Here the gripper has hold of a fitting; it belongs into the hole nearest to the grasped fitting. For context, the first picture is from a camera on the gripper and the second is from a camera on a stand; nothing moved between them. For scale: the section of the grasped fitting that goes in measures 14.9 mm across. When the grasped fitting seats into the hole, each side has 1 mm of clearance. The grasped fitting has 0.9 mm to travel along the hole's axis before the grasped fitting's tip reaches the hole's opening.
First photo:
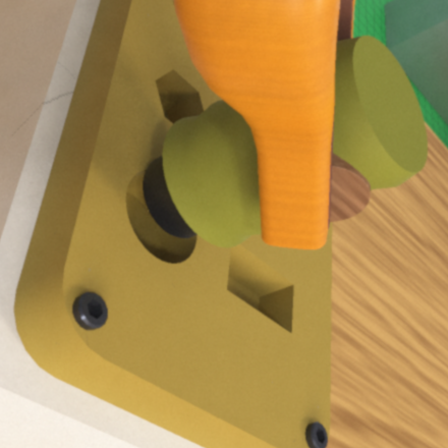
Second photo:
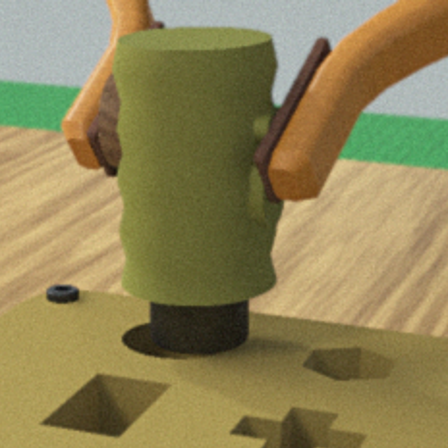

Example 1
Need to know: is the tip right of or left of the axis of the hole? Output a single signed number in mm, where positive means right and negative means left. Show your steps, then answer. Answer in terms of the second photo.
Tip at x=199, y=337, hole at x=177, y=339
Gap along the axis ≈ 0.9 mm
Pushed straight in, it lands at x=199, y=343
Its miss has a component of 22.4 px right
Scale that way ≈ 6.58 px/mm
Offset = 22.4 / 6.58 = 3.4 mm
So: 3.4

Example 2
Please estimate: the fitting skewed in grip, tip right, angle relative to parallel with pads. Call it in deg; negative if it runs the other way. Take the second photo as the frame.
2

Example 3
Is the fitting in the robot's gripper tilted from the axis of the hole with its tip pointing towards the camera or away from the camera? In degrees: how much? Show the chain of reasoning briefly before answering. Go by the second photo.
If it were straight, the fitting would be seen about 70° from end-on
It's seen about 70° from end-on
Its back end leans 70 - 70 = 0°
So: 0°

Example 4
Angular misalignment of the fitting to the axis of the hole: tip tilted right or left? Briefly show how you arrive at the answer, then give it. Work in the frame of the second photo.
Tip at x=199, y=337
30 mm back along its center line: x=196, y=139
If it were straight, that would be at x=204, y=139
The difference has a component of 7.7 px left
At about 7.04 px/mm, that's 7.7 / 7.04 = 1.1 mm
Its back end leans asin(1.1 / 30) = 2° that way, so its tip points right
So: right

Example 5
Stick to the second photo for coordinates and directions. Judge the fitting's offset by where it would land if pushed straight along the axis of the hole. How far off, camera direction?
1.8 mm too close to the camera.

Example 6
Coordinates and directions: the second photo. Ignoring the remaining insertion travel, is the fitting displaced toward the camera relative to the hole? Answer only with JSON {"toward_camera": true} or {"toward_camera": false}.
{"toward_camera": true}
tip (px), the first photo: x=172, y=198
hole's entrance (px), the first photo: x=163, y=216
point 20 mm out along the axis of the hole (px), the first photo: x=254, y=174
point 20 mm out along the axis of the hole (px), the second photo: x=179, y=211
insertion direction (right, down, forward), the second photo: [-0.01, 0.90, 0.43]
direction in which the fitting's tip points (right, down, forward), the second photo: [0.02, 0.90, 0.43]
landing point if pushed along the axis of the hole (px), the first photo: x=168, y=200
